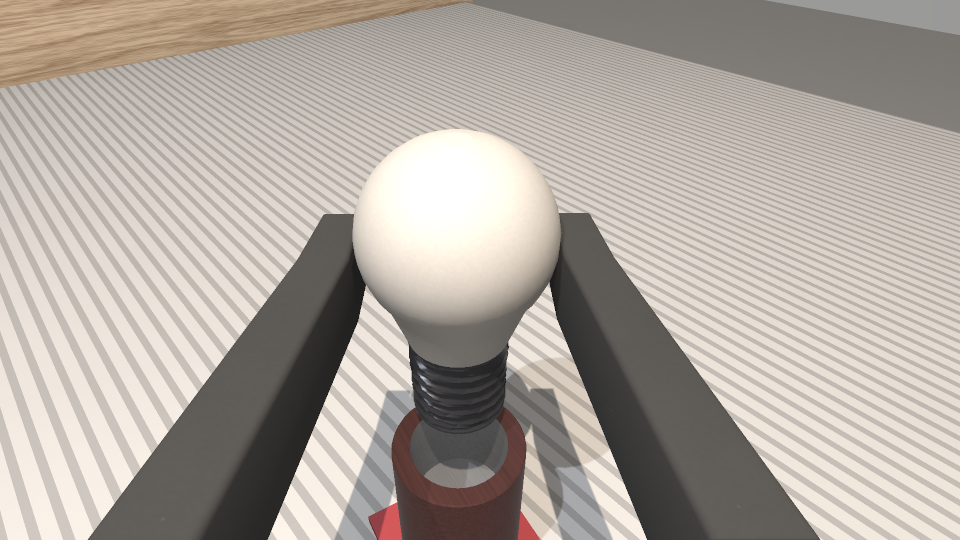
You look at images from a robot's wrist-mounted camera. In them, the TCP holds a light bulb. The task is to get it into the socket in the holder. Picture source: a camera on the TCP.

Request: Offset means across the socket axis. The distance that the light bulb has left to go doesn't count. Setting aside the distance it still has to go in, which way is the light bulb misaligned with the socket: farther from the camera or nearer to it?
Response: Farther
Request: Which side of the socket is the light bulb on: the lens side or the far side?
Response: the far side
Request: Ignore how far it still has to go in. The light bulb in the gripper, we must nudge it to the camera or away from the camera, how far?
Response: To the camera, 8.1 mm.
